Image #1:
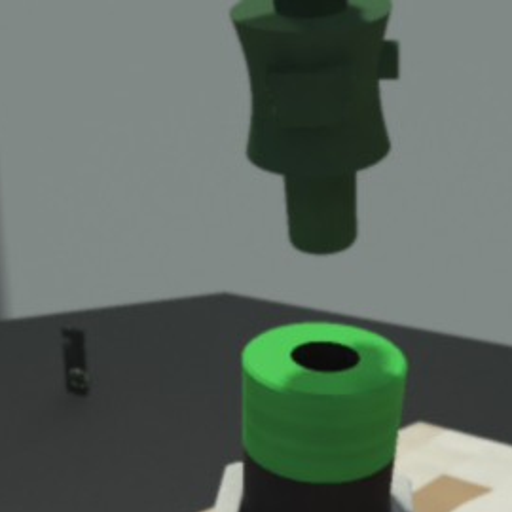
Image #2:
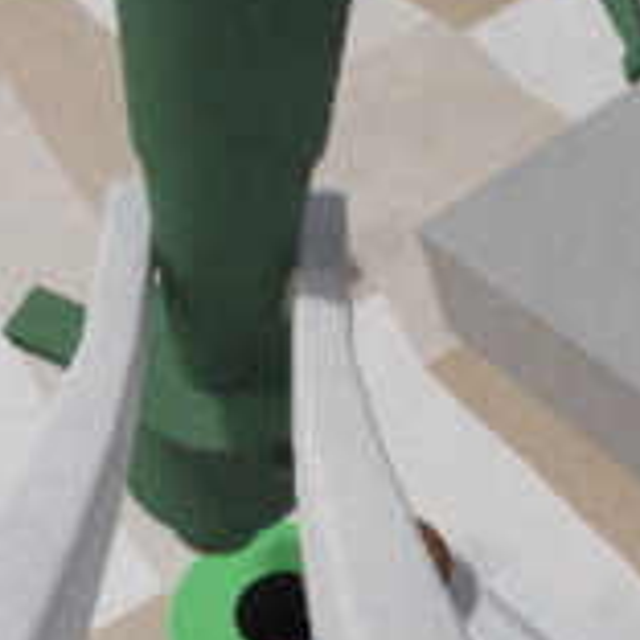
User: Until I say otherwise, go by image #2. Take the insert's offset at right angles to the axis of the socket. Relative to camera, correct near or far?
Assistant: Near
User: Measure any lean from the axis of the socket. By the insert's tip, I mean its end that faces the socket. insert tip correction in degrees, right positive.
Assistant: 5
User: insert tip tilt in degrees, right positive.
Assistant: -5
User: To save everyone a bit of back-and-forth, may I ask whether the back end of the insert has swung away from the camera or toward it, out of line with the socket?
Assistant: Toward
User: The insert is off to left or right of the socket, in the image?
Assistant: Left
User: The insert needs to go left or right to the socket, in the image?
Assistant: Right
